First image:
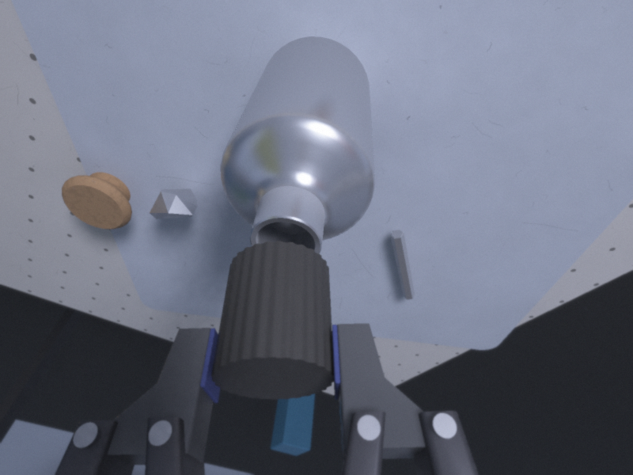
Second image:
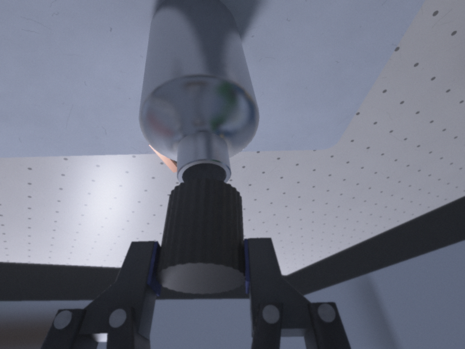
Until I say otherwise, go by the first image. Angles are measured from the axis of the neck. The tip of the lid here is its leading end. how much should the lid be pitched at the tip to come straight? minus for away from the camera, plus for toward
-4°
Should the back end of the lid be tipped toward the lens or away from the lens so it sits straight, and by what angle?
Toward the lens, 4°
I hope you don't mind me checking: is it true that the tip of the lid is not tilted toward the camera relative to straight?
No
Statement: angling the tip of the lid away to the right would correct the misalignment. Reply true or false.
true
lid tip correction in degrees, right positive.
7
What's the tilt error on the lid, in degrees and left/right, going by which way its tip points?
7° left
